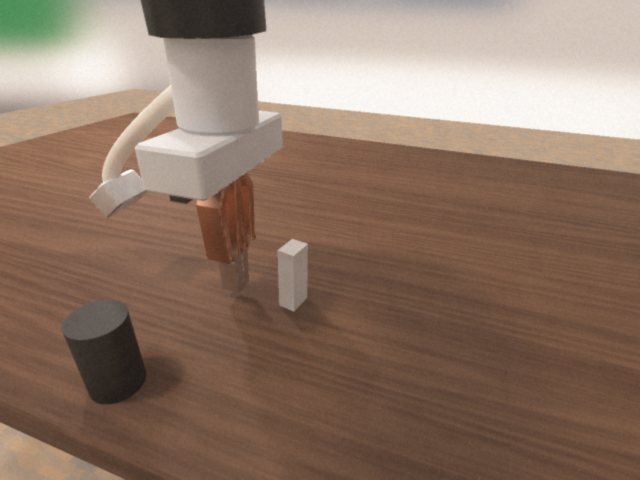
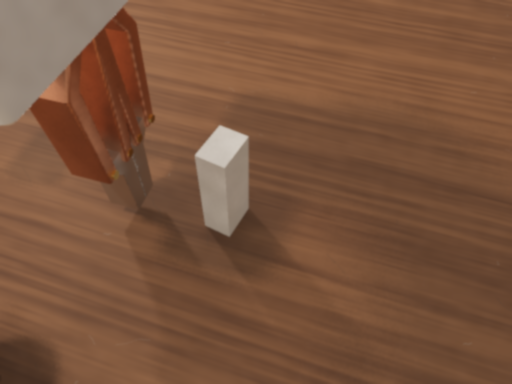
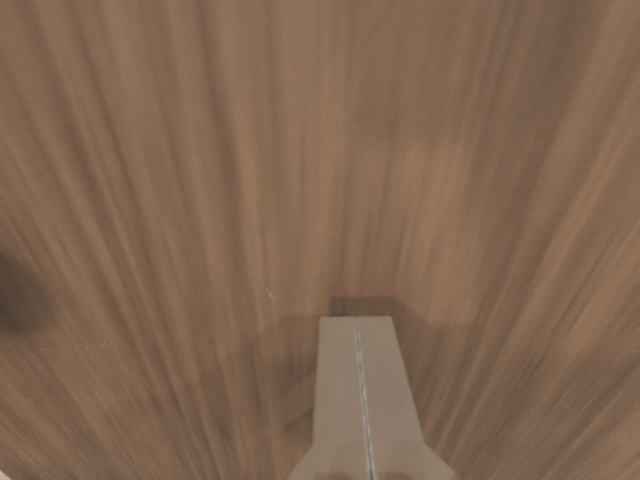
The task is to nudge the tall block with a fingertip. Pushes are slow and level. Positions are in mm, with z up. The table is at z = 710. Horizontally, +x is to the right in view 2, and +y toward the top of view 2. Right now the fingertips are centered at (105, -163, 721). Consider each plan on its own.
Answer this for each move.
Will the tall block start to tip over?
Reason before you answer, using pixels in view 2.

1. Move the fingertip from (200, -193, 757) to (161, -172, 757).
Center of mass: (224, 184)
Path: (304, 198) to (223, 164)
The push is 47 mm up, and the edge of the base is 8 mm past the center of mass.
Tipping takes table friction over about 0.2, and most tables have more.
Answer: Yes.

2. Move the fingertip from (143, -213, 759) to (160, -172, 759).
Center of mass: (224, 184)
Path: (179, 232) to (222, 162)
The push is 49 mm up, and the edge of the base is 12 mm past the center of mass.
Tipping takes table friction over about 0.2, and most tables have more.
Answer: Yes.
